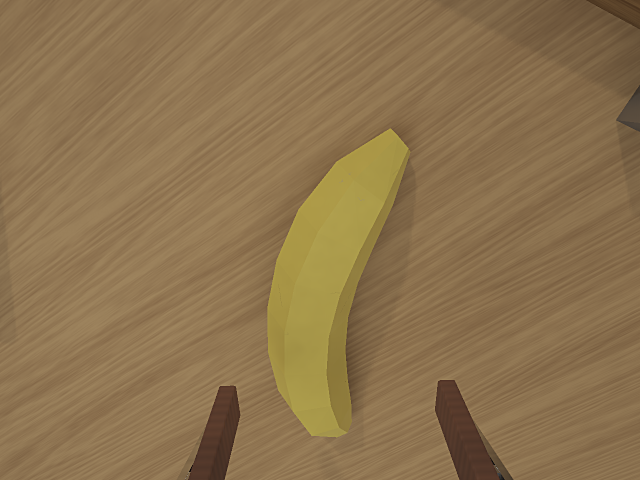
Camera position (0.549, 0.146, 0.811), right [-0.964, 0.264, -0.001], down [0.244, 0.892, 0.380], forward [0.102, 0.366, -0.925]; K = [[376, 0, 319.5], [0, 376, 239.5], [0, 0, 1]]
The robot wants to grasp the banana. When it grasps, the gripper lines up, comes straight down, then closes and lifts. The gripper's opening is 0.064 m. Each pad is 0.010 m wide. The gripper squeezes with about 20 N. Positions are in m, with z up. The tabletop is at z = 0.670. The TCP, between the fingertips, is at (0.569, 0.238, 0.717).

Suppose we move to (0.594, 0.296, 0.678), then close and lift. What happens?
It slips out of the fingers as they lift.
